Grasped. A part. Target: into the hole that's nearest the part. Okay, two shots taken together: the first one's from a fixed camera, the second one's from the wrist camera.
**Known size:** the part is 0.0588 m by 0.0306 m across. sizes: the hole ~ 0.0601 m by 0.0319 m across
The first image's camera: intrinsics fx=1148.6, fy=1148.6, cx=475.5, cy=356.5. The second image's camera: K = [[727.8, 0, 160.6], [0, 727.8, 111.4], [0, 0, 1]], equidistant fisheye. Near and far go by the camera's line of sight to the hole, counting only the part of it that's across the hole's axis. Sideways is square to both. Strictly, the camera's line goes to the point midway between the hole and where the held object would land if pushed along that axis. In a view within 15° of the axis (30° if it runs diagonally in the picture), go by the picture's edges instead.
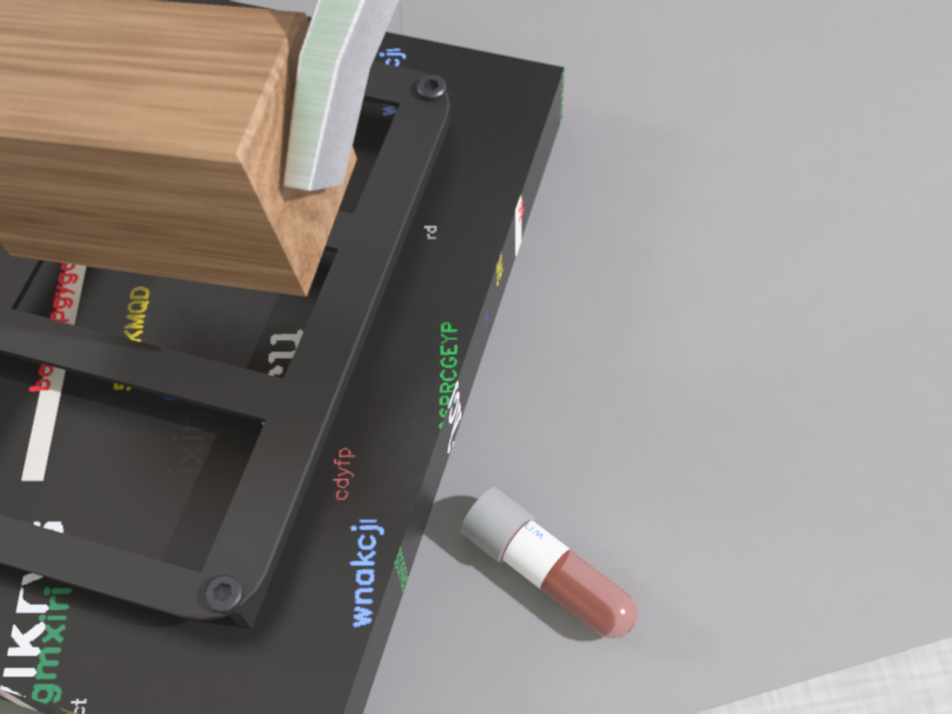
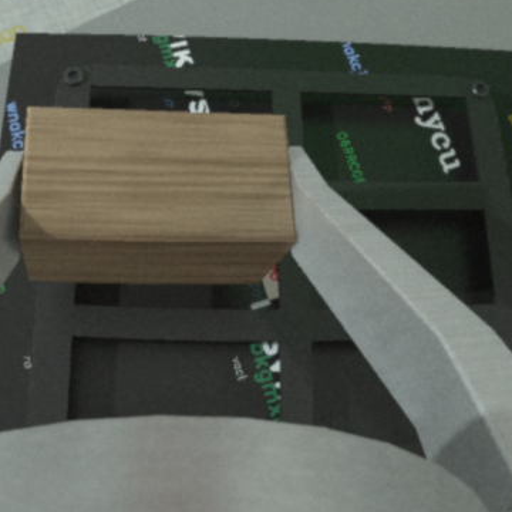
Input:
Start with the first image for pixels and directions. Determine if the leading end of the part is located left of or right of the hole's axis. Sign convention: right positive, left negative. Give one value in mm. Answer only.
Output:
7.0

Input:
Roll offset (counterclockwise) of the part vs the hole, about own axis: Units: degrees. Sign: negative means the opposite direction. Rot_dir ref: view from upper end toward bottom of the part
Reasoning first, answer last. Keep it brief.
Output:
Across its bottom, its midline runs from [51, 193] to [328, 227]
Matched to the hole, that would run from [54, 187] to [326, 234]
So it's rolled about 3° counterclockwise
=> 3

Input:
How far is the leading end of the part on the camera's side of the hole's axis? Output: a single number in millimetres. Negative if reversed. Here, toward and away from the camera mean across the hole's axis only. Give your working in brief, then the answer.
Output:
The first image: bottom at [185, 210], hole at [176, 278]
The second image: bottom at [144, 228], hole at [178, 256]
Let g be the gap along the axis, d the offset away from the first image's camera, and s the offset to the right in the first image
s ≈ 7.0 mm
In the first image it looks 10.8 mm out along the axis: 0.59 g + 0.8 d - 0.02 s = 10.8
In the second image it looks 6.6 mm out along the axis: 0.27 g - 0.66 d - 0.7 s = 6.6
Solving: g = 27.1 mm, d = -6.3 mm
=> 6.3

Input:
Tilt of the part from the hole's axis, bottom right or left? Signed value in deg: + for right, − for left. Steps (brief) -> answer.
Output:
Bottom at [185, 210]
30 mm back along its center line: [120, 99]
If it were straight, that would be at [139, 100]
The difference has a component of 16.3 px left
At about 6.26 px/mm, that's 16.3 / 6.26 = 2.6 mm
Its upper end leans asin(2.6 / 30) = 5° that way, so its bottom points right
=> 5

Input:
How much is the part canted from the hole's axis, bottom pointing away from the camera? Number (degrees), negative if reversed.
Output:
-4

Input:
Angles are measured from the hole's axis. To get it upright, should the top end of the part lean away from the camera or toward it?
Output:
toward
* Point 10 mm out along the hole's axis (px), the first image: [163, 251]
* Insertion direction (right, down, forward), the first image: [0.03, 0.48, 0.87]
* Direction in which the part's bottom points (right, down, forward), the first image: [0.14, 0.49, 0.86]
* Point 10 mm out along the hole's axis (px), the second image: [179, 246]
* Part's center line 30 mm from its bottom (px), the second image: [156, 185]
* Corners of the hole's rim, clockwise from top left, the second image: [80, 202], [277, 208], [279, 309], [73, 304]
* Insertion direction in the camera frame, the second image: [0.00, 0.46, 0.89]
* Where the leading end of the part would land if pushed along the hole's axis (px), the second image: [146, 256]
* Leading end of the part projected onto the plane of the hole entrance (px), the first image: [218, 288]
